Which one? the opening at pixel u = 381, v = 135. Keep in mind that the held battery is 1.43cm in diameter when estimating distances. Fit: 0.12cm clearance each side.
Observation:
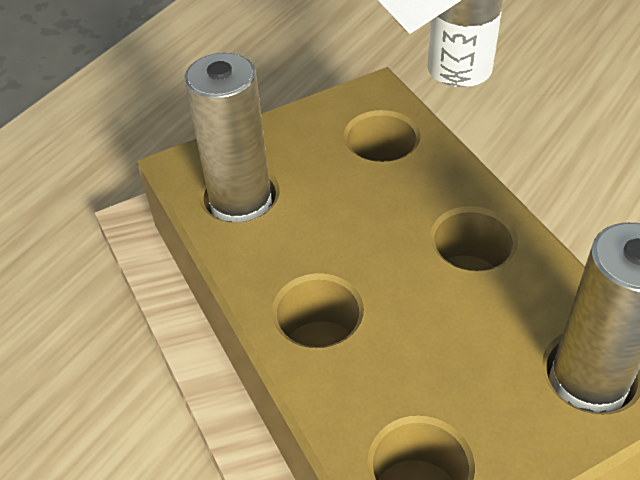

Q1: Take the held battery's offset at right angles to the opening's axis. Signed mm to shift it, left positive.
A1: 16.8 mm
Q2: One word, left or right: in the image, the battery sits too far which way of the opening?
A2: right
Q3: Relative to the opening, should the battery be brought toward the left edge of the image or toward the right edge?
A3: It should be brought toward the left edge.
